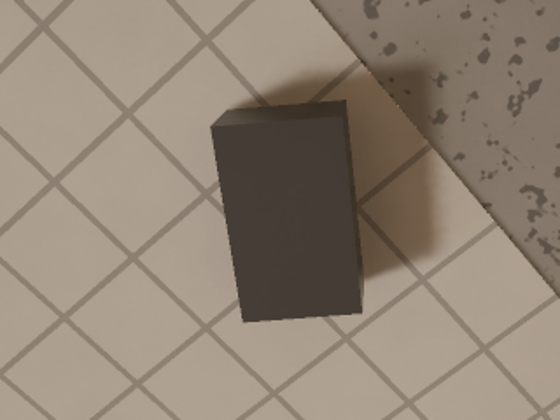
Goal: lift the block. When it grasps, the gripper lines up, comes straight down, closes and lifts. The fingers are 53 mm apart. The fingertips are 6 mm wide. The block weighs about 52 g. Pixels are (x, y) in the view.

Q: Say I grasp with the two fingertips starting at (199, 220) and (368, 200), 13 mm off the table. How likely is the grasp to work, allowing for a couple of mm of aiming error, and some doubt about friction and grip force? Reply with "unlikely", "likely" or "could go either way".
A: likely
